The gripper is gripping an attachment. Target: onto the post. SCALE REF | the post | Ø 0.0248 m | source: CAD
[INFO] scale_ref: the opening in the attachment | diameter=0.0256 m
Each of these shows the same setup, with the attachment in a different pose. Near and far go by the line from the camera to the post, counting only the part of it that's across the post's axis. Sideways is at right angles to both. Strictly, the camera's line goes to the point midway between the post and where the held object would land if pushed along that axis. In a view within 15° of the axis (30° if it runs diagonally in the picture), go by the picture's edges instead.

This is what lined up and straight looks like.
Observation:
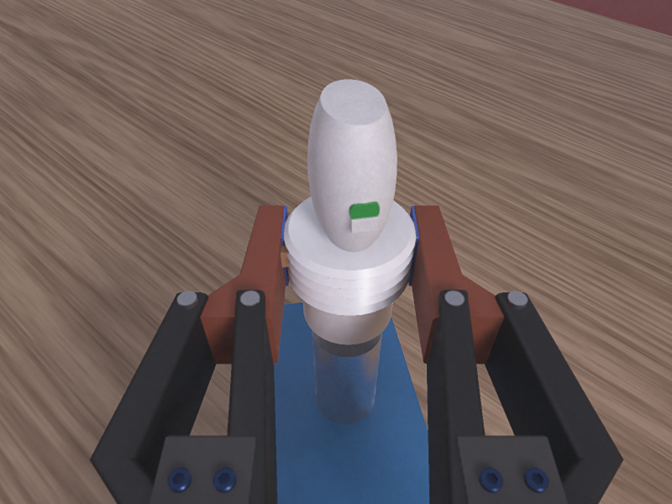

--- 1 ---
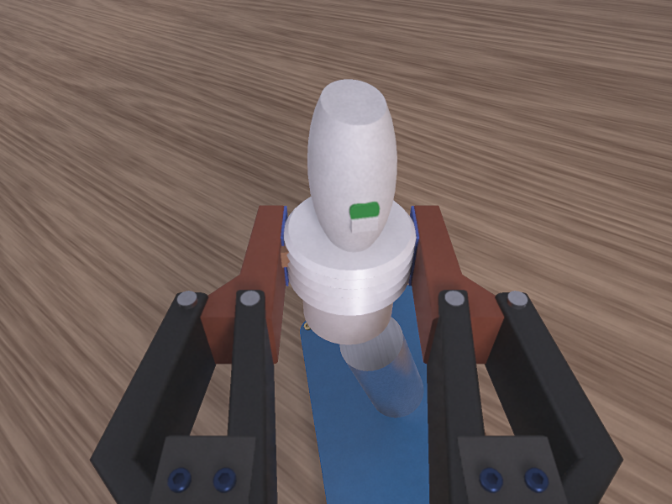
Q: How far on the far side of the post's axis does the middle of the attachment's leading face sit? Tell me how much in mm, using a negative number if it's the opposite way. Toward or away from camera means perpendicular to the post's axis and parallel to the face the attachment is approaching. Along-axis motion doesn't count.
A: -2
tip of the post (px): (370, 340)
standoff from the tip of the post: 29 mm

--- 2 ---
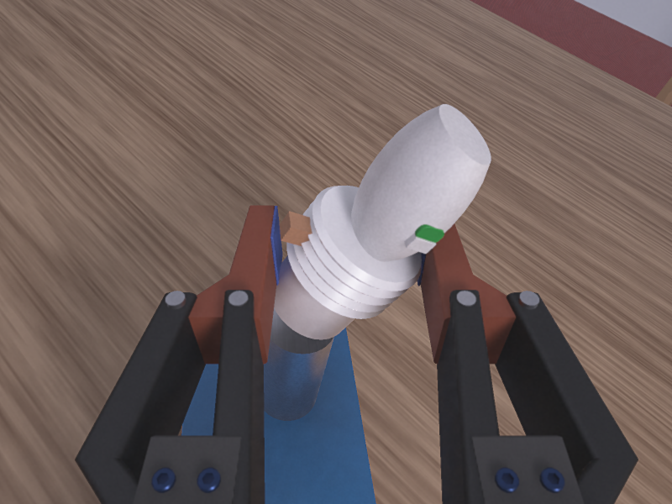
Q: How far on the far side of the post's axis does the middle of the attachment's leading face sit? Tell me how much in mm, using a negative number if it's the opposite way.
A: 1
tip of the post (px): (300, 322)
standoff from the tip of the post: 11 mm

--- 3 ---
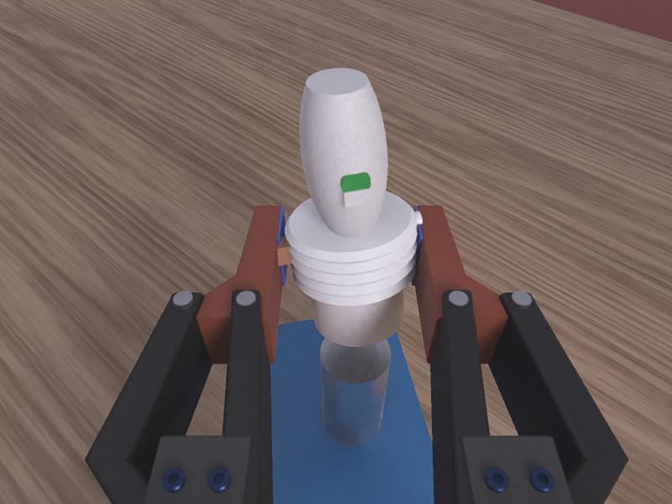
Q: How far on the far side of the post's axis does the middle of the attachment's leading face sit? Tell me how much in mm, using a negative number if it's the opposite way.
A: 2
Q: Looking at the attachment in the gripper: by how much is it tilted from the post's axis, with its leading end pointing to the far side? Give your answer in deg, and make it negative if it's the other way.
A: -9
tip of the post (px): (355, 352)
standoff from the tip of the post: 19 mm
